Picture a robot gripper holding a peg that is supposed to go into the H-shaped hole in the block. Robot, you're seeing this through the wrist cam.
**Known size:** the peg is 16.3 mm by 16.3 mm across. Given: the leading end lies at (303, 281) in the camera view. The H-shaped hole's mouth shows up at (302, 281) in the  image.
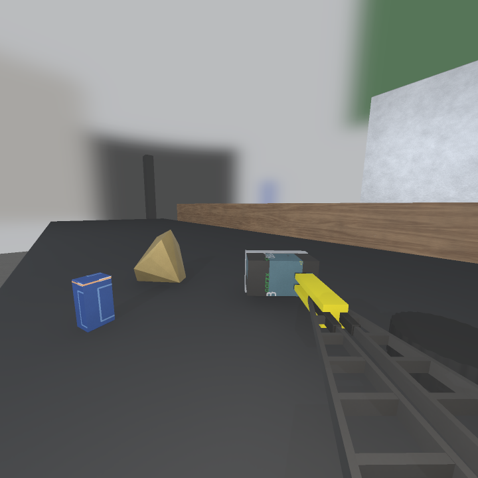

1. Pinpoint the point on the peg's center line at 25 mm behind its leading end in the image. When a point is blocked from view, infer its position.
(313, 293)
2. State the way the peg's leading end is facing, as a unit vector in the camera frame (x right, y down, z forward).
[-0.02, -0.16, 0.99]
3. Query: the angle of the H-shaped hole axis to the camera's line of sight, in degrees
28
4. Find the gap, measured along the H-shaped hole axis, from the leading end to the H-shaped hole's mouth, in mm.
1
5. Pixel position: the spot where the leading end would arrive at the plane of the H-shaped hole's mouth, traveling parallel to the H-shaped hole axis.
(302, 281)
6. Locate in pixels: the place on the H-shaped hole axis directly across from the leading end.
(303, 281)
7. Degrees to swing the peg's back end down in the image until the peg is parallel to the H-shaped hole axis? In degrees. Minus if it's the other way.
0
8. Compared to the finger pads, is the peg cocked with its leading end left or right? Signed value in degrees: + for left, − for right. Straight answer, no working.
0
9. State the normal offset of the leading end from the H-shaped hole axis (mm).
0
